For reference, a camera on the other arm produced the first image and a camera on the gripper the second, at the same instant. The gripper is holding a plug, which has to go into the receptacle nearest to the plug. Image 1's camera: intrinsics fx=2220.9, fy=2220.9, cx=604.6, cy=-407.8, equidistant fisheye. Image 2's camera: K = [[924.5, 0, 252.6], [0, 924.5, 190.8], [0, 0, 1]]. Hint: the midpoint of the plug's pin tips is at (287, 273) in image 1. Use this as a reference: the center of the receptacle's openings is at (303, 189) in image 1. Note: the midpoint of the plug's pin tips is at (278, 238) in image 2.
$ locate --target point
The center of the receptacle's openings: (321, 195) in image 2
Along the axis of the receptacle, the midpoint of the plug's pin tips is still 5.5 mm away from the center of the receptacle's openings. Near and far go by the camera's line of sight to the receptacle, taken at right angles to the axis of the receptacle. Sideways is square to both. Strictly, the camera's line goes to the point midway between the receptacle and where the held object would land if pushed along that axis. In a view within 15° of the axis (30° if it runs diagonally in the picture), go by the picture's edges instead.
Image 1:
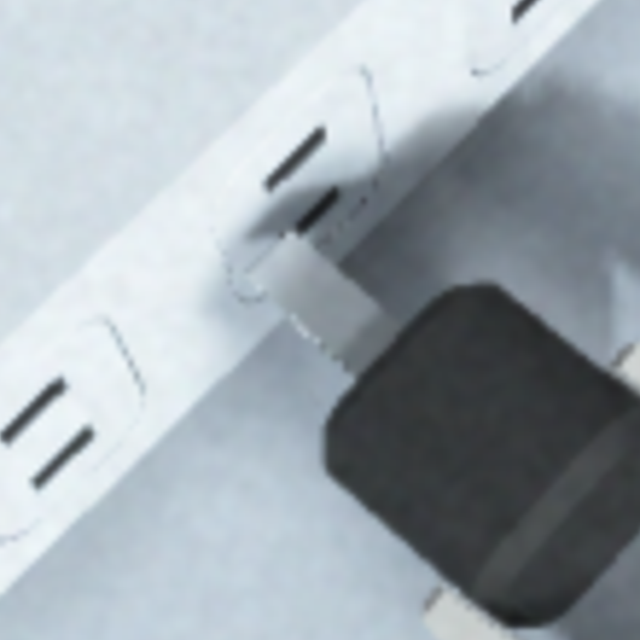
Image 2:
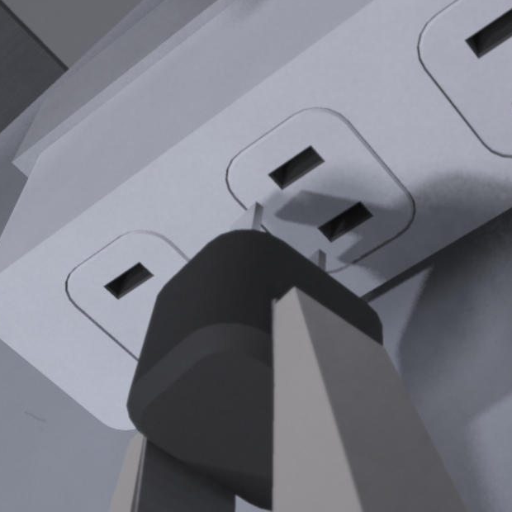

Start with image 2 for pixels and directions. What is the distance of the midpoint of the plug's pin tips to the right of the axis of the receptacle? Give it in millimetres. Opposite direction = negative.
-7
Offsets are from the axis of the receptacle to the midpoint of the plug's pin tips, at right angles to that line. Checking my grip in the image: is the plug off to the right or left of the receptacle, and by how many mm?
Left, 7 mm
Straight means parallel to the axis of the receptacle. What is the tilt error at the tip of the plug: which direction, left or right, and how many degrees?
Right, 3.1°
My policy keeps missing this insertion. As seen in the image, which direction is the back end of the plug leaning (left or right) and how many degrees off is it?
Left, 3.1 degrees
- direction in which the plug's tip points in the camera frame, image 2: [0.09, -0.53, 0.84]
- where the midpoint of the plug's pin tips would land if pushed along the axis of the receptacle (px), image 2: (279, 219)
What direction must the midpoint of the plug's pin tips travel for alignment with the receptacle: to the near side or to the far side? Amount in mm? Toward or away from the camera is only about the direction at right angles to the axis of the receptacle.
near side, 4 mm
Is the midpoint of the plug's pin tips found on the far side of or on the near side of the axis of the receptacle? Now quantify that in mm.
far side, 4 mm
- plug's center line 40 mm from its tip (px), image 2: (254, 433)
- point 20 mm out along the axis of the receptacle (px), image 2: (324, 272)
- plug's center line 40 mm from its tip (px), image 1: (591, 534)
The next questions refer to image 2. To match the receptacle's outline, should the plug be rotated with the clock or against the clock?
with
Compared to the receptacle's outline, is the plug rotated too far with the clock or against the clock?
against
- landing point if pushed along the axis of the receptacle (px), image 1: (247, 240)
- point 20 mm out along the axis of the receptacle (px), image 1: (453, 306)
